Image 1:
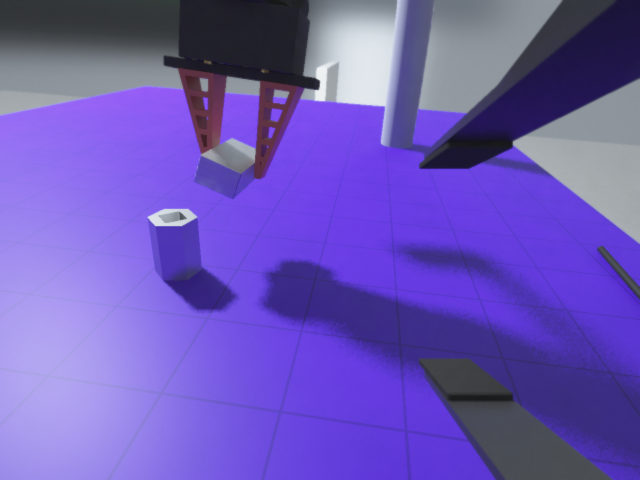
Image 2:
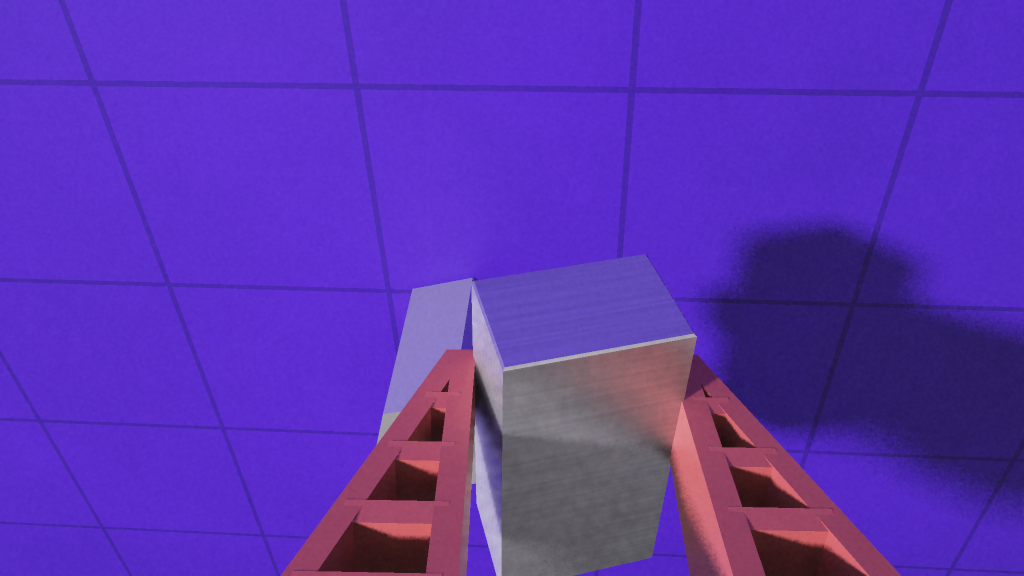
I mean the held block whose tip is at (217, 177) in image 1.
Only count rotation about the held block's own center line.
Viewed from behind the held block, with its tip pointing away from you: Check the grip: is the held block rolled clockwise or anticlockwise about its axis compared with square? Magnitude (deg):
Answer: Anticlockwise, 15°
